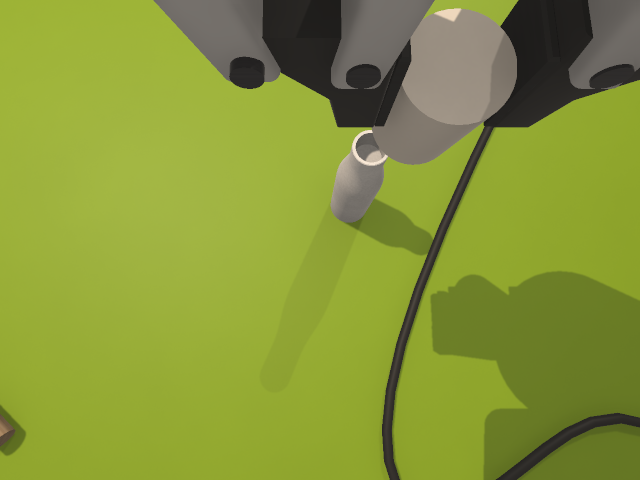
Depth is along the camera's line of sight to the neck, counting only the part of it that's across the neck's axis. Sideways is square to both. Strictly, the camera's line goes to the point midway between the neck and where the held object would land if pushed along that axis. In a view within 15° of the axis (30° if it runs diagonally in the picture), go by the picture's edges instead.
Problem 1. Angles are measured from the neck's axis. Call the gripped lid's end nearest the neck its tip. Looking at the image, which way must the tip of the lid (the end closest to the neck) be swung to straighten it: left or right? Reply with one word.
right
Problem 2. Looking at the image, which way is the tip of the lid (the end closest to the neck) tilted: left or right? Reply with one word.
left
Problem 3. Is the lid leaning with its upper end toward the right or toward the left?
Its upper end is leaning toward the right.
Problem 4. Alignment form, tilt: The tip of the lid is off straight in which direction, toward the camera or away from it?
The tip is off straight by 6° away from the camera.
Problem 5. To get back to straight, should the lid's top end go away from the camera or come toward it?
Away
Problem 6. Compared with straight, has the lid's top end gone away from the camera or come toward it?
Toward
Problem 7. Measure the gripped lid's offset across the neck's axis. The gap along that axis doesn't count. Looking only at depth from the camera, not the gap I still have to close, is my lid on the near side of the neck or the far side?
It's on the near side.
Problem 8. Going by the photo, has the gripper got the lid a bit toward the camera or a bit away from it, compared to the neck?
A bit toward the camera, 10.4 mm.
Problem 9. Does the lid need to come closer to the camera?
No.
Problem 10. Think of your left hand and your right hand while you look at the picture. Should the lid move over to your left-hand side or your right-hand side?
It should move over to the left-hand side.
